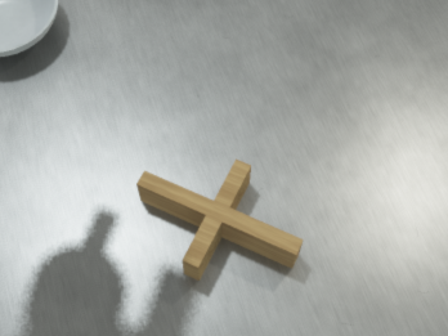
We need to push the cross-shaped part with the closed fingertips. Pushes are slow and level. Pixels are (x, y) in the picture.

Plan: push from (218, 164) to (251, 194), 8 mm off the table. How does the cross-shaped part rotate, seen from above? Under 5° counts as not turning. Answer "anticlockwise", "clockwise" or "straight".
clockwise
